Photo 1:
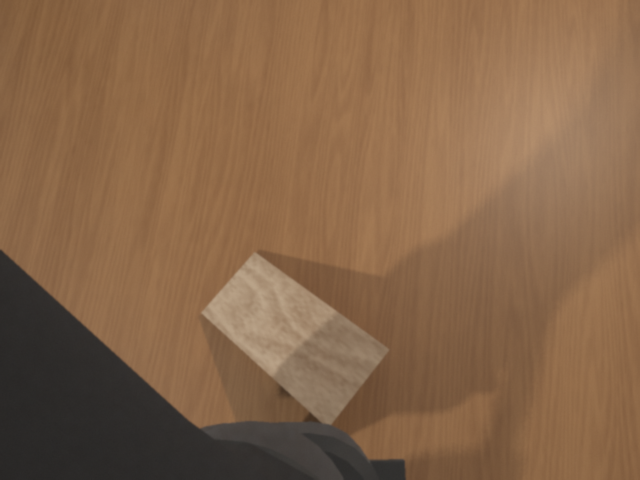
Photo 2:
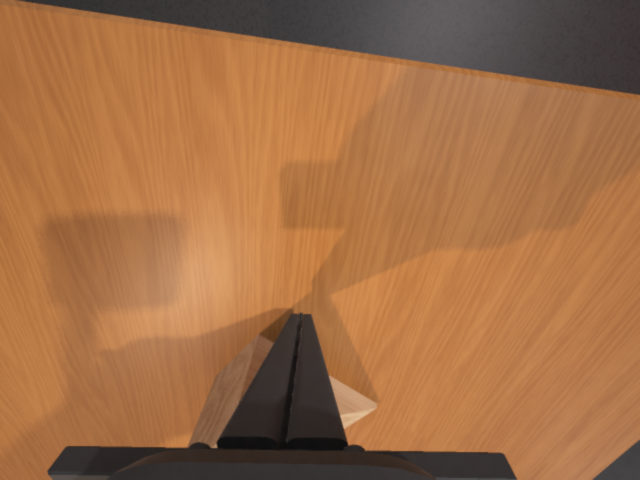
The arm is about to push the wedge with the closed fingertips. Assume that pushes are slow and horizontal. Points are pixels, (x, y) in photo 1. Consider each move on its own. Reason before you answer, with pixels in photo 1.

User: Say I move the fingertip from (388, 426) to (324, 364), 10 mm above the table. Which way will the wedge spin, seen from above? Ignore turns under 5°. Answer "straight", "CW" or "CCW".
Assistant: Center of mass: (307, 347)
The line of the push goes through the center of mass.
That leaves almost no lever to turn it.
Answer: straight

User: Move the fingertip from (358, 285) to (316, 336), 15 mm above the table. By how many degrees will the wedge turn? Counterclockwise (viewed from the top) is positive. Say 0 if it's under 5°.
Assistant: Center of mass: (307, 347)
The line of the push goes through the center of mass.
That leaves almost no lever to turn it.
Answer: 0

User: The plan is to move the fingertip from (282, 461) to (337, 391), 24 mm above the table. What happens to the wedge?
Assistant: Center of mass: (307, 347)
Looking along the push, its line passes 26 mm right of the center of mass.
Pushing on the right turns it counterclockwise.
Answer: It slides, and turns counterclockwise by about 25° (seen from above).

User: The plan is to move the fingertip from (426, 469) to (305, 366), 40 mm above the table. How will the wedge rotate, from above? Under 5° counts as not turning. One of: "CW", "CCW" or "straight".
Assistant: Center of mass: (307, 347)
Looking along the push, its line passes 8 mm left of the center of mass.
Pushing on the left turns it clockwise.
Answer: CW

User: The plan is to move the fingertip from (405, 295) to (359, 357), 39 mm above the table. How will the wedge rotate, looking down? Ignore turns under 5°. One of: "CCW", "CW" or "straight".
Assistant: Center of mass: (307, 347)
Looking along the push, its line passes 24 mm left of the center of mass.
Pushing on the left turns it clockwise.
Answer: CW

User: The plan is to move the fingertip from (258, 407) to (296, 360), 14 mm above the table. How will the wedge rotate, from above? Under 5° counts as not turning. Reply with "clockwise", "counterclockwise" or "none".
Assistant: Center of mass: (307, 347)
The line of the push goes through the center of mass.
That leaves almost no lever to turn it.
Answer: none

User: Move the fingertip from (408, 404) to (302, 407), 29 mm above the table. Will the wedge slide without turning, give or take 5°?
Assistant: Center of mass: (307, 347)
Looking along the push, its line passes 29 mm left of the center of mass.
Pushing on the left turns it clockwise.
Answer: No

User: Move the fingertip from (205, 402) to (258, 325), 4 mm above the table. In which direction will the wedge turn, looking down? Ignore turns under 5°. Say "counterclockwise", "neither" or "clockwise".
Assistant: Center of mass: (307, 347)
Looking along the push, its line passes 30 mm left of the center of mass.
Pushing on the left turns it clockwise.
Answer: clockwise
